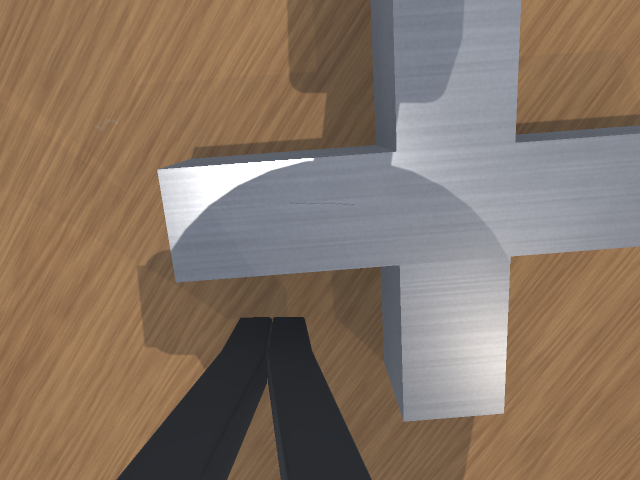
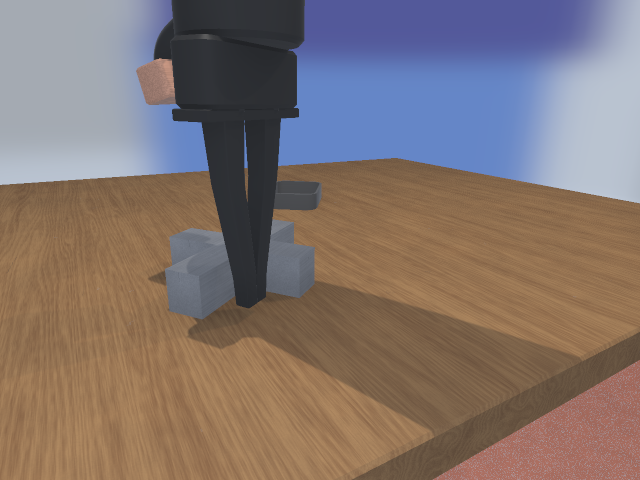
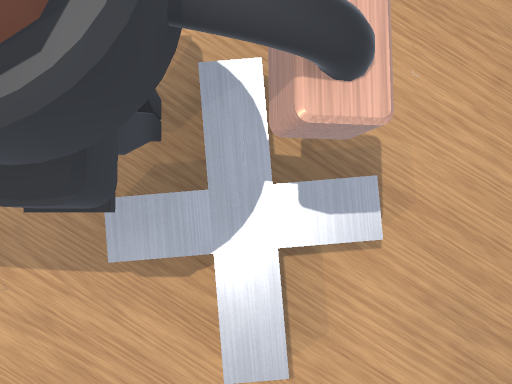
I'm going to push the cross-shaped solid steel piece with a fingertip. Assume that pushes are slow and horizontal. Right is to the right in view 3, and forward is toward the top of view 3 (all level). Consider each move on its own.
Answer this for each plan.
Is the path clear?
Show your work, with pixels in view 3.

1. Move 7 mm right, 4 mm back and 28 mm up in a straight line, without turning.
Path of the gripper's tip: (149, 120) to (155, 117)
Height above the table: 10 mm to 39 mm
Nothing is in the way.
Answer: Yes.

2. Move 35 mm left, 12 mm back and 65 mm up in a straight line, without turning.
Path of the gripper's tip: (149, 120) to (22, 125)
Height above the table: 10 mm to 75 mm
Nothing is in the way.
Answer: Yes.

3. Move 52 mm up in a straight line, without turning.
Path of the gripper's tip: (149, 120) to (126, 98)
Height above the table: 10 mm to 62 mm
Nothing is in the way.
Answer: Yes.
